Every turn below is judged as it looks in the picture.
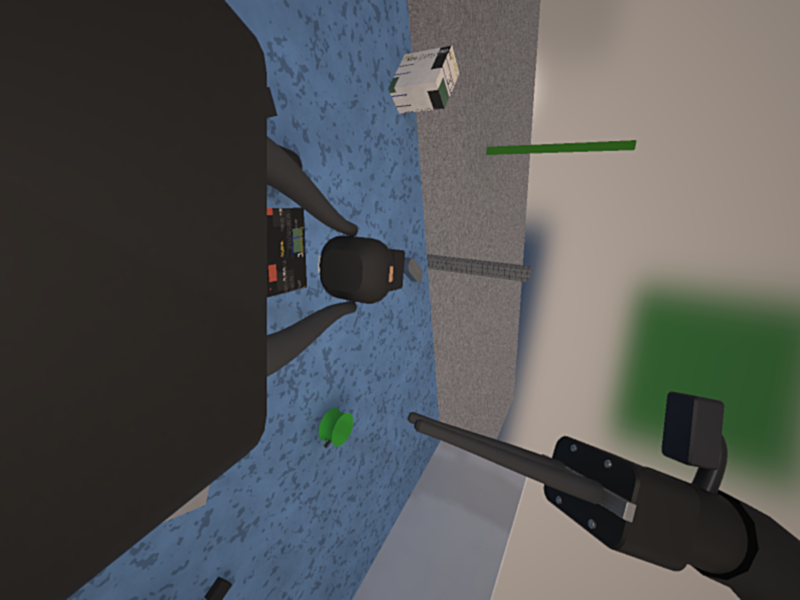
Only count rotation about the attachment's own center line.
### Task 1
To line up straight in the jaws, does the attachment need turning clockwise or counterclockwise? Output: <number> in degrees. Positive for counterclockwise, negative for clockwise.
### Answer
6
